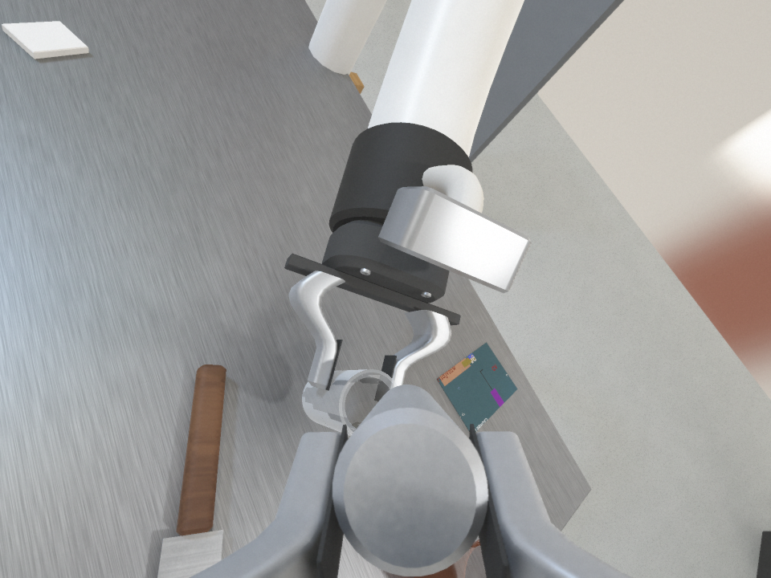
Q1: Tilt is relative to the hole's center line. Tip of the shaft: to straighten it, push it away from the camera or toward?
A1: Toward
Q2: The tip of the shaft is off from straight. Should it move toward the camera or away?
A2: toward
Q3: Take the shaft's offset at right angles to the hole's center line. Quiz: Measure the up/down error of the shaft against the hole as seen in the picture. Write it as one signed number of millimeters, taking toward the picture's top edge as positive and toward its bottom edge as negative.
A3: -2.2 mm
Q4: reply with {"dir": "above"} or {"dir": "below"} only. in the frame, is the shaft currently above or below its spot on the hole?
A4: {"dir": "below"}
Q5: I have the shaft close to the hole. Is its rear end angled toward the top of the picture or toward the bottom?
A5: Bottom
